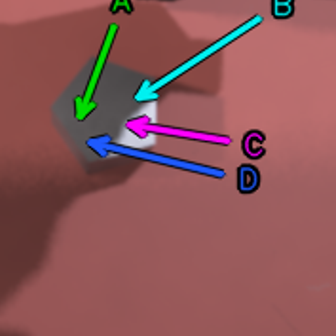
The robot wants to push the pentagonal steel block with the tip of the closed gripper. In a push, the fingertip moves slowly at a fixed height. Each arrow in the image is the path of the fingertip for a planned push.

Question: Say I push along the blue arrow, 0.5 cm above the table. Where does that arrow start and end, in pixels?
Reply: From (221, 174) to (91, 142)

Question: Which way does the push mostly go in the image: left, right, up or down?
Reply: left

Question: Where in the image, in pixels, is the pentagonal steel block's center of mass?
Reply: (106, 117)

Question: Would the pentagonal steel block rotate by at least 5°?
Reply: Yes.
